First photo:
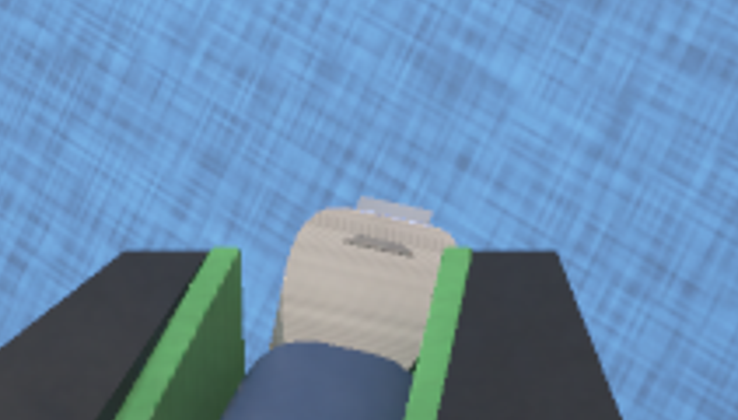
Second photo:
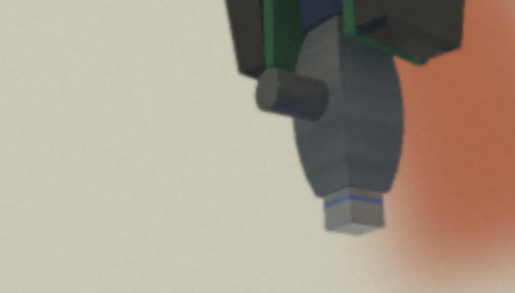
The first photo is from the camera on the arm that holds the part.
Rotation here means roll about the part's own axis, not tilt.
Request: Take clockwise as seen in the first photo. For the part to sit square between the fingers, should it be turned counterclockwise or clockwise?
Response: Counterclockwise
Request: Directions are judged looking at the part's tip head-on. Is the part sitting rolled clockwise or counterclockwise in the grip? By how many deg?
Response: Counterclockwise, 13 degrees
